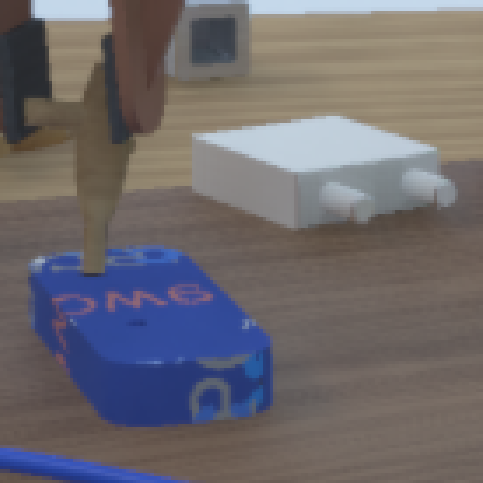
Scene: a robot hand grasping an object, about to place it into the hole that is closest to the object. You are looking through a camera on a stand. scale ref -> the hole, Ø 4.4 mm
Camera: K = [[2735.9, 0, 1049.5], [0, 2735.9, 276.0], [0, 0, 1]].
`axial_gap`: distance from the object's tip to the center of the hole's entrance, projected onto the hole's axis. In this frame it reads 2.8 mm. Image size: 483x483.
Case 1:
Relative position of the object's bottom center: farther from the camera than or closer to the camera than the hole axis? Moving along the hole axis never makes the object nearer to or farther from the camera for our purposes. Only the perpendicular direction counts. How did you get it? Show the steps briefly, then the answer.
Bottom at [93, 272], hole at [93, 272]
Gap along the axis ≈ 2.8 mm
Pushed straight in, it lands at [93, 288]
Its miss has a component of 15.6 px closer to the camera
Scale that way ≈ 1.62 px/mm
Offset = 15.6 / 1.62 = 9.6 mm
Answer: closer
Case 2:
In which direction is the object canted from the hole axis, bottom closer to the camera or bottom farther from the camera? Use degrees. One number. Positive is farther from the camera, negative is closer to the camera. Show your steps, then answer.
If it were straight, the object would be seen about 74° from end-on
It's seen about 87° from end-on
Its upper end leans 87 - 74 = 13° farther from the camera, so its bottom points closer to the camera
Answer: -13
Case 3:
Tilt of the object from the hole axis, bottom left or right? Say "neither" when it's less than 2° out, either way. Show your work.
Bottom at [93, 272]
30 mm back along its center line: [106, 99]
If it were straight, that would be at [87, 102]
The difference has a component of 18.7 px right
At about 6.19 px/mm, that's 18.7 / 6.19 = 3.0 mm
Its upper end leans asin(3.0 / 30) = 6° that way, so its bottom points left
Answer: left
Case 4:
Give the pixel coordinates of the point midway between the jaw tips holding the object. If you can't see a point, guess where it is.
[82, 131]
